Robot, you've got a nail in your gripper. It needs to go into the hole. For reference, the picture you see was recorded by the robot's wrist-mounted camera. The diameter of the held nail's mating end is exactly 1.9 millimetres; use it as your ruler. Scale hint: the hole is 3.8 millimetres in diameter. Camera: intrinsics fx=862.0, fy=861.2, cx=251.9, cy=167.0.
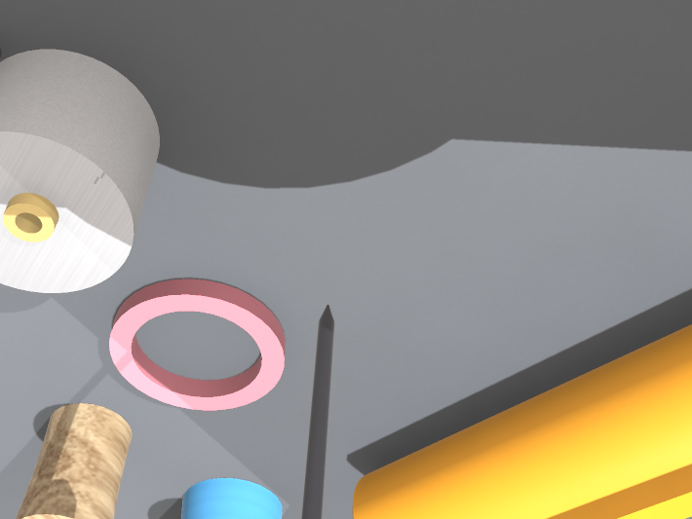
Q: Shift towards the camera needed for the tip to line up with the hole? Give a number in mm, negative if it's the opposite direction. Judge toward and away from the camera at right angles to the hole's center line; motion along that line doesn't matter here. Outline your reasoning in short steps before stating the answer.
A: Tip at [327, 305], hole at [28, 223]
Gap along the axis ≈ 15.0 mm
Pushed straight in, it lands at [330, 220]
Its miss has a component of 70.5 px closer to the camera
Scale that way ≈ 5.51 px/mm
Offset = 70.5 / 5.51 = 12.8 mm
=> -12.8
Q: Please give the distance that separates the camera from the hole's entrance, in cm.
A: 12.1 cm
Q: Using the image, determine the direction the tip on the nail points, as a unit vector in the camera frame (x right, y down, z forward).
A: [0.13, -0.60, 0.79]
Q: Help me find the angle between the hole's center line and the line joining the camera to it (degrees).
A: 46°
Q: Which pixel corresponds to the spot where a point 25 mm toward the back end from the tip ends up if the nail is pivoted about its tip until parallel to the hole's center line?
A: [322, 502]
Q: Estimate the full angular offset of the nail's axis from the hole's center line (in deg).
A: 2°
